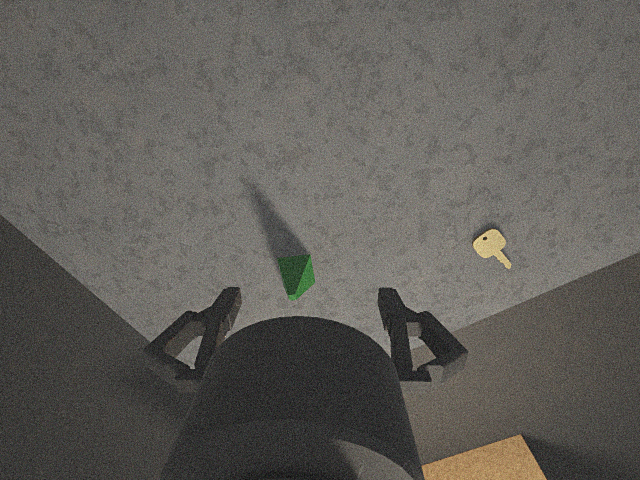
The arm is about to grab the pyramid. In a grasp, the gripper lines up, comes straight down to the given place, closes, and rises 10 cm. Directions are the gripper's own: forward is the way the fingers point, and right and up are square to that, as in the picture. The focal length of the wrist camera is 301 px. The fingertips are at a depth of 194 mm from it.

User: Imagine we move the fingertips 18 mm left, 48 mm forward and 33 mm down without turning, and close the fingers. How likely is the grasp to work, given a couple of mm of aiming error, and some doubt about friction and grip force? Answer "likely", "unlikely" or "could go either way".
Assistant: likely
